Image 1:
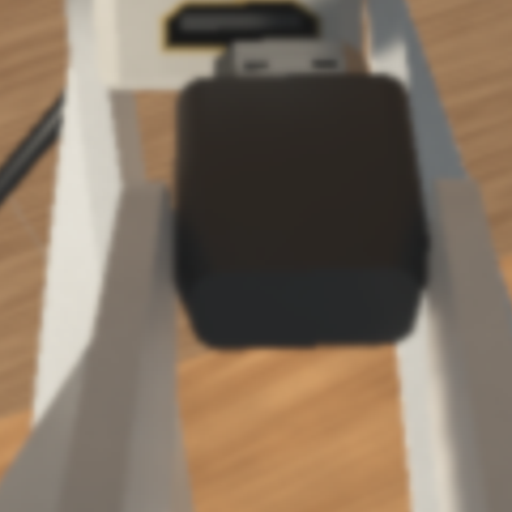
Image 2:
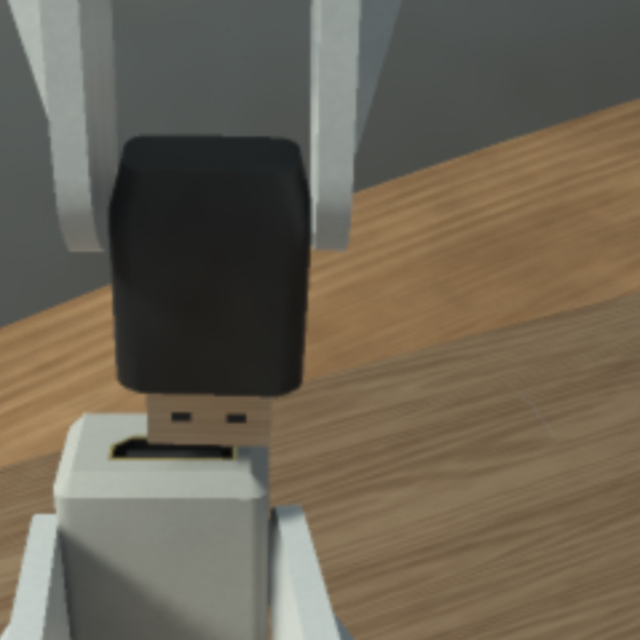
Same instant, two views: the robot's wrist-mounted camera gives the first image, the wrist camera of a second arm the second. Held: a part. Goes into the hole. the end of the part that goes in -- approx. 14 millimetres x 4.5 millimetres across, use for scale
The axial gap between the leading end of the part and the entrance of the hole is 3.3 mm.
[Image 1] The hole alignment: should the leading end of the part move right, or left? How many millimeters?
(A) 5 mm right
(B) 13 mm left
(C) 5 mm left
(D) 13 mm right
C
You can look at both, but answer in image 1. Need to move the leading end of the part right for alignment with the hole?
no
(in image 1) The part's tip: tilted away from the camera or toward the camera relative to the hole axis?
toward
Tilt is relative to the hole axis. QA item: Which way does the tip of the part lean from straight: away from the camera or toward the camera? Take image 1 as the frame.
The tip leans 9° toward the camera.
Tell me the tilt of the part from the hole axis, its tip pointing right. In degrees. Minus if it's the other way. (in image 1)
-2
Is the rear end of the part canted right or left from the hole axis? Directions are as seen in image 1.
right
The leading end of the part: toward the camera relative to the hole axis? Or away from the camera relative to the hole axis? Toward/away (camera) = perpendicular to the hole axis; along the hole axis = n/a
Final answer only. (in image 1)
away
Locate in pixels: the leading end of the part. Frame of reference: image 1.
(289, 60)
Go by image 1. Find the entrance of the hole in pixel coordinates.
(240, 25)
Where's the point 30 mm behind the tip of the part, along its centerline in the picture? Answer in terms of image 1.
(301, 261)
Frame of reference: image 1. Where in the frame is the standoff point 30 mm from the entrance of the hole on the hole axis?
(232, 167)
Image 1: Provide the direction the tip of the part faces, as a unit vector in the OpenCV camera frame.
[-0.07, -0.59, 0.81]
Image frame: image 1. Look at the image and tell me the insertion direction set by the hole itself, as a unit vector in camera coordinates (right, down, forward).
[-0.04, -0.45, 0.89]
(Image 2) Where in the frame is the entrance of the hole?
(173, 448)
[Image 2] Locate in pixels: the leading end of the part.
(209, 433)
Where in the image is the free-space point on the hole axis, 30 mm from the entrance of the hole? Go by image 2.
(163, 210)
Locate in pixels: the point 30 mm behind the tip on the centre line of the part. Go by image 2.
(210, 206)
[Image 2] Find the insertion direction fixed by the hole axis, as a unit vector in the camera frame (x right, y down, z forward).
[0.01, 0.81, 0.59]
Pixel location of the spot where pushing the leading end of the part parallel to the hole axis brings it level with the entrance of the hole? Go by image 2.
(210, 458)
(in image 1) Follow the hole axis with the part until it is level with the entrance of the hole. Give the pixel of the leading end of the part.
(289, 46)
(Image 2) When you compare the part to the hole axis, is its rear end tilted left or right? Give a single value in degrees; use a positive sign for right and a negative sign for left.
1
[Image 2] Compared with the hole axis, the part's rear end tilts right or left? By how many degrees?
right, 1 degree
